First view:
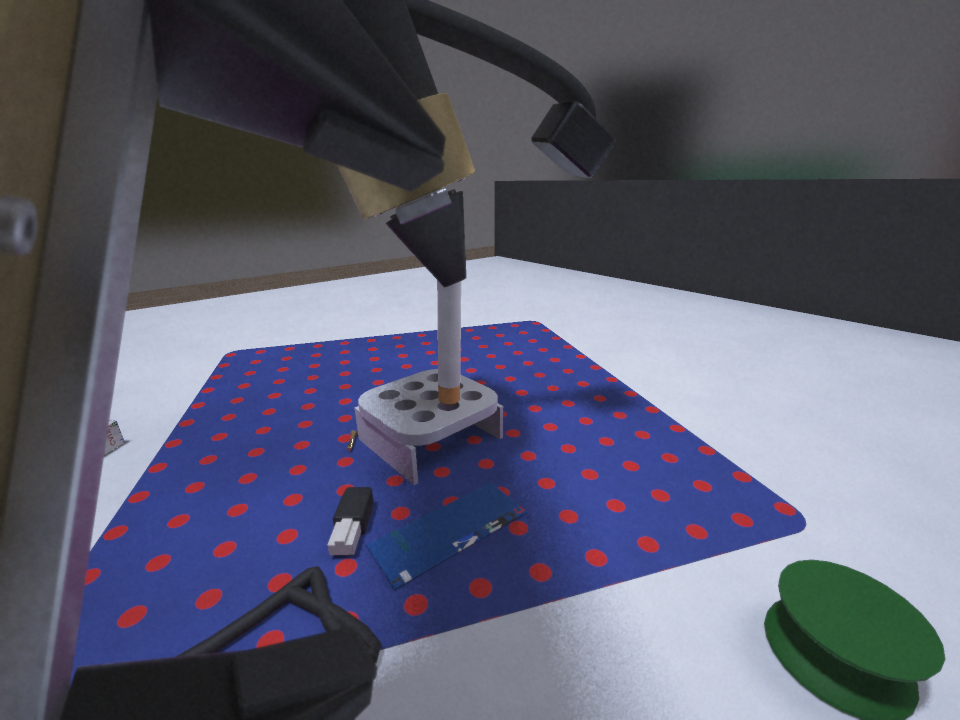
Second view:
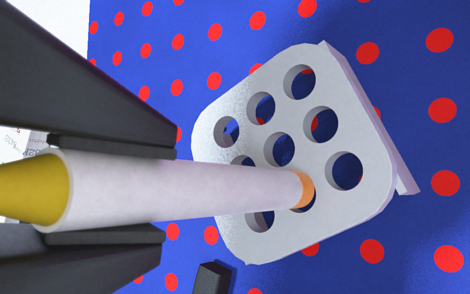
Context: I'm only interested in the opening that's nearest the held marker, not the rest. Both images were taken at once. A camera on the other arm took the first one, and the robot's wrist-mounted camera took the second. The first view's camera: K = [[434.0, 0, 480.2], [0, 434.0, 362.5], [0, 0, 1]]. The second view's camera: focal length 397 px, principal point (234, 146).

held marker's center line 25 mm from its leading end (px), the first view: (449, 364)
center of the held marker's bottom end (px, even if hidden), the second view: (297, 189)
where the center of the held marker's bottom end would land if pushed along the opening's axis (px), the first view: (449, 403)
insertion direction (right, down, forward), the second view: [0.57, 0.09, 0.82]

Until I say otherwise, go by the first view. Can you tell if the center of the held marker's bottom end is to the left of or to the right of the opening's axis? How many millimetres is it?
right, 0.6 mm
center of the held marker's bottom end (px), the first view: (449, 400)

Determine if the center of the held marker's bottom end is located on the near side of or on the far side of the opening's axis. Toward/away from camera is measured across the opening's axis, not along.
far side
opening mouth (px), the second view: (298, 194)

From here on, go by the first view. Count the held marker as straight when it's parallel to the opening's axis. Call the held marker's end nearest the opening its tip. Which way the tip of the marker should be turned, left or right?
It should be turned to the right.
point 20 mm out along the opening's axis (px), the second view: (273, 194)
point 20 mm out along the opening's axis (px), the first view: (447, 377)
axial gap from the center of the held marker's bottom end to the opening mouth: 2.6 mm
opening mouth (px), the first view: (448, 405)
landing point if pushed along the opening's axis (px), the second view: (300, 189)
